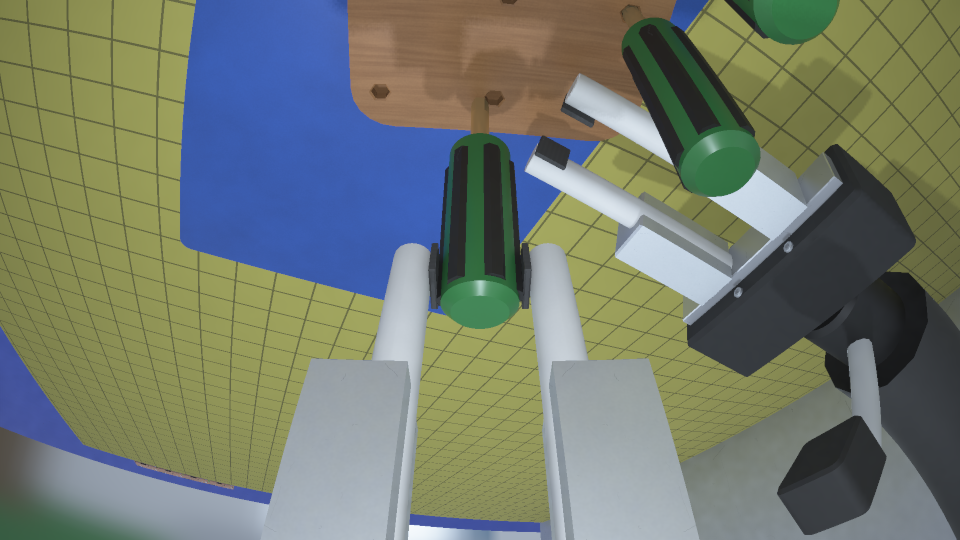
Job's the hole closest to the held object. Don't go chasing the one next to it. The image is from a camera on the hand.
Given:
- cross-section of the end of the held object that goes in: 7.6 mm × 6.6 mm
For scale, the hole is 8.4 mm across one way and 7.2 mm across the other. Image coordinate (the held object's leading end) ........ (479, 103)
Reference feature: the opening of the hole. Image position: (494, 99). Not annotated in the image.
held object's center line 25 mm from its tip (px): (479, 136)
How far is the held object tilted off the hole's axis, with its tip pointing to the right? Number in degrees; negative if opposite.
1
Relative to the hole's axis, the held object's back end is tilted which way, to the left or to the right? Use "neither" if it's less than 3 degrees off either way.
neither
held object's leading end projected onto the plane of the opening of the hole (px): (479, 101)
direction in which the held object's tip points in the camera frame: [0.00, -0.78, 0.63]
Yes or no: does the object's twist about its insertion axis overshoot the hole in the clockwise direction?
No
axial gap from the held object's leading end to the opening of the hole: 1.5 mm
